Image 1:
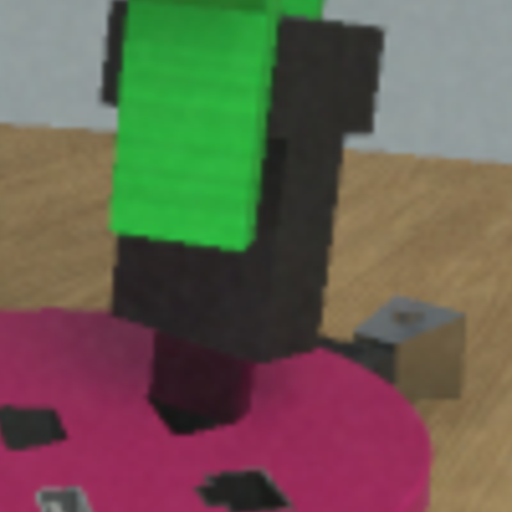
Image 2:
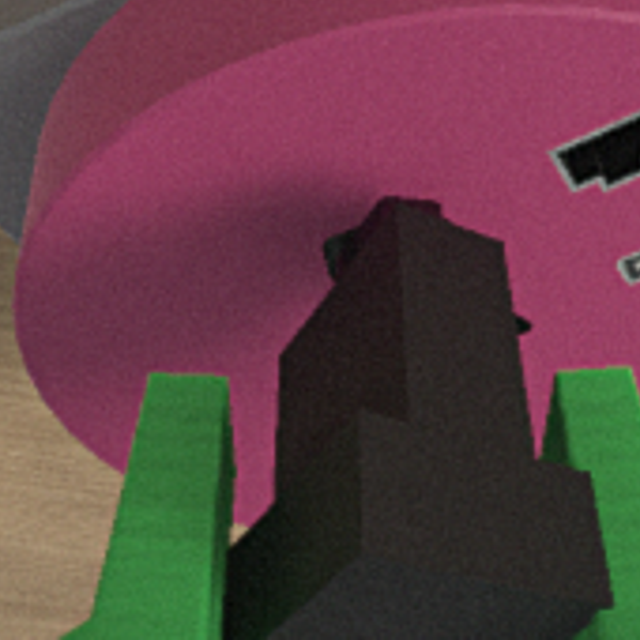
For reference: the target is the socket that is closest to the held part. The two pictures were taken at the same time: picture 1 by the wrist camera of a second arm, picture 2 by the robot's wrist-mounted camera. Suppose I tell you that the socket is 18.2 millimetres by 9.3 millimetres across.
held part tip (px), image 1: [203, 407]
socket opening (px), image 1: [188, 411]
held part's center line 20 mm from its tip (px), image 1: [218, 273]
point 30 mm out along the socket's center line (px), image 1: [188, 209]
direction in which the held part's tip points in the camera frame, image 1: [-0.12, 0.97, 0.23]
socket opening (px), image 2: [386, 243]
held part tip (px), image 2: [384, 235]
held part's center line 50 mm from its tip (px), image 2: [399, 591]
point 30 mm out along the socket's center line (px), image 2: [411, 447]
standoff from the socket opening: 0.7 mm
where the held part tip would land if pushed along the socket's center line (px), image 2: [384, 230]
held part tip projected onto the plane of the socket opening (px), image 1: [203, 412]
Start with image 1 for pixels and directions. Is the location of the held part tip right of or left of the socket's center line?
right
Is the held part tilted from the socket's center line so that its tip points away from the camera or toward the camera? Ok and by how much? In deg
toward, 2.2°
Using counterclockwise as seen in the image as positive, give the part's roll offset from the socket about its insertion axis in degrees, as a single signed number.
34.7
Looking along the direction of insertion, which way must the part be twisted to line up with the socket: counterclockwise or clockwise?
clockwise
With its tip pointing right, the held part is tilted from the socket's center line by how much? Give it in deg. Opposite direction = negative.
-5.6
